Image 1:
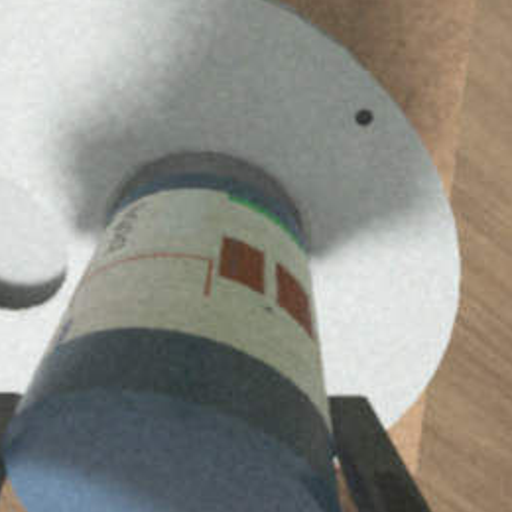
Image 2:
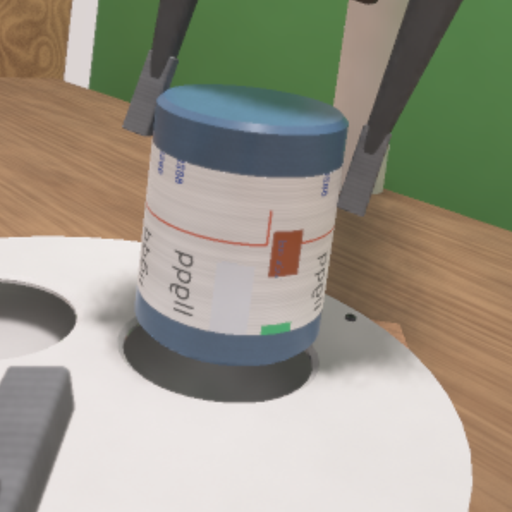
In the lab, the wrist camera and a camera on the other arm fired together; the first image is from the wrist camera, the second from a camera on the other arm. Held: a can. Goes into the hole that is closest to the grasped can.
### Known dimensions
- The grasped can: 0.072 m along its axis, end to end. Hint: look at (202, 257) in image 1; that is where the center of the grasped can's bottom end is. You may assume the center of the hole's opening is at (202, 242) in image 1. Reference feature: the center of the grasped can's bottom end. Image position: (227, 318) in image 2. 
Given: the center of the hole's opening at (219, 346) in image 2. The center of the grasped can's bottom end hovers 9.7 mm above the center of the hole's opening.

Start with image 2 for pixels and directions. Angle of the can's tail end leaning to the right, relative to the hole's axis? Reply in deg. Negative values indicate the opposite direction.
0
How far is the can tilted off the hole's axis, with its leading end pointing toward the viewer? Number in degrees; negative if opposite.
-3
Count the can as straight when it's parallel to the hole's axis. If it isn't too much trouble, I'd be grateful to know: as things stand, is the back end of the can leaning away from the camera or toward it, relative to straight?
Toward
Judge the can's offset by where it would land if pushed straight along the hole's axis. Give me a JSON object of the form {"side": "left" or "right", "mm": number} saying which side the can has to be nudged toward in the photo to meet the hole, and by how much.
{"side": "left", "mm": 1}
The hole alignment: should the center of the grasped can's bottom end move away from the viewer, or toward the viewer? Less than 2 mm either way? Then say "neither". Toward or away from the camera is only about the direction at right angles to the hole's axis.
neither
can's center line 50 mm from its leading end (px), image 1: (176, 403)
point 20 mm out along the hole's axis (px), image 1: (194, 281)
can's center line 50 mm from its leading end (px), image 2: (245, 170)
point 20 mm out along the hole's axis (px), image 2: (226, 287)
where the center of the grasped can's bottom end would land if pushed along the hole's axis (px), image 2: (223, 346)
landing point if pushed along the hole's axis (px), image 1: (206, 240)
